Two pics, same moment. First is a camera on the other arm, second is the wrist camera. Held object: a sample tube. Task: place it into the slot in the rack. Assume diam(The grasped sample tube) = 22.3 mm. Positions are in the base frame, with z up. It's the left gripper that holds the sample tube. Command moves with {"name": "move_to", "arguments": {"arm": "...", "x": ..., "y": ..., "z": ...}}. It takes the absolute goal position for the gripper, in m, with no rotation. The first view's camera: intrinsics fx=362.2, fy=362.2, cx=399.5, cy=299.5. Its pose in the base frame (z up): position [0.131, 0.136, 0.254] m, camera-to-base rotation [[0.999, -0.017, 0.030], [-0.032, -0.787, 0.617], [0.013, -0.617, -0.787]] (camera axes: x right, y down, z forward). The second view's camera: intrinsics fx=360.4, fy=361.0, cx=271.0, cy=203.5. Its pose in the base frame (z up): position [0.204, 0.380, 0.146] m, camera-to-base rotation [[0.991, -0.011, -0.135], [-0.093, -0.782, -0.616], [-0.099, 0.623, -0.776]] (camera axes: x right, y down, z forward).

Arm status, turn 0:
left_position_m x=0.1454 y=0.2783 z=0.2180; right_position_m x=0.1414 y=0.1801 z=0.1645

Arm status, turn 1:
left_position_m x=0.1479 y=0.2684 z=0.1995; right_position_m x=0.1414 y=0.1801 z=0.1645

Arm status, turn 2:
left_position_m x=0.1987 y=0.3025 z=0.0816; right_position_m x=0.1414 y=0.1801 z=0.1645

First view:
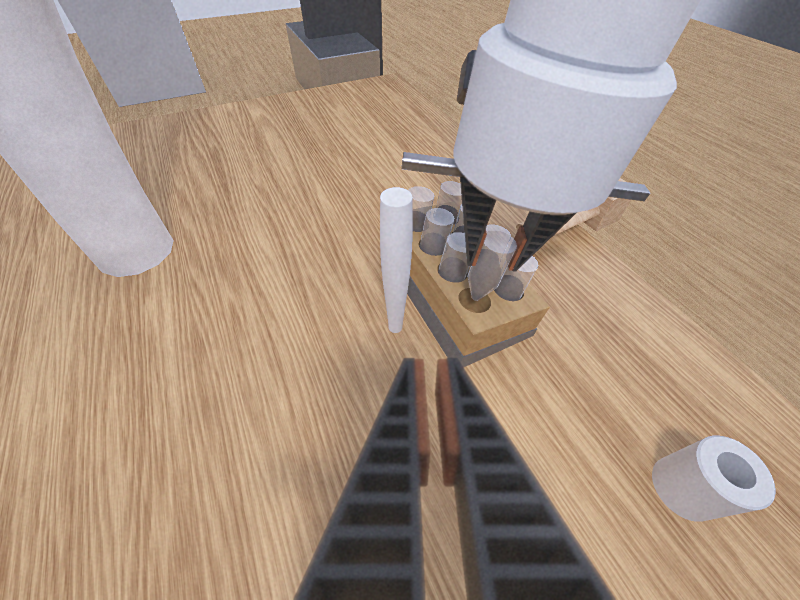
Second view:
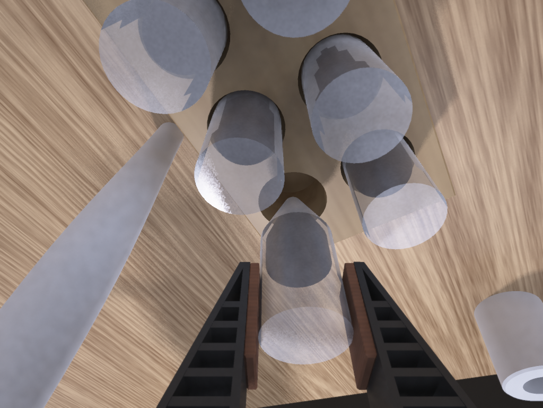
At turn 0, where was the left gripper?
x=0.1454 y=0.2783 z=0.2180
